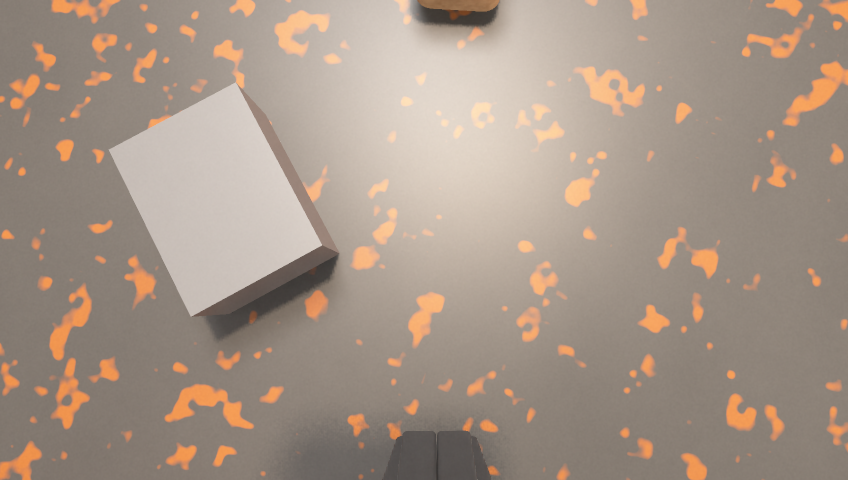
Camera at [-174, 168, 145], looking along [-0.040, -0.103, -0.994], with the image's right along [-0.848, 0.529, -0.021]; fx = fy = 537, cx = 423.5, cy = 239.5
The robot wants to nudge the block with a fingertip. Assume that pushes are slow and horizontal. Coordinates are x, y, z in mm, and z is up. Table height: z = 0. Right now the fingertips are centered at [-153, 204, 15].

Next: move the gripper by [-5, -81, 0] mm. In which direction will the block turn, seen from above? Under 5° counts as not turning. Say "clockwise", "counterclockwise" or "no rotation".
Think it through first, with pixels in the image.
The push goes from [436, 479] to [278, 177].
In the image, it goes mostly up.
The center of mass is at [232, 205]. Projected to the push's height, it's at [226, 202].
The push's line passes right of the center of mass.
Pushing up, right of the center of mass, turns it counterclockwise.
Answer: counterclockwise
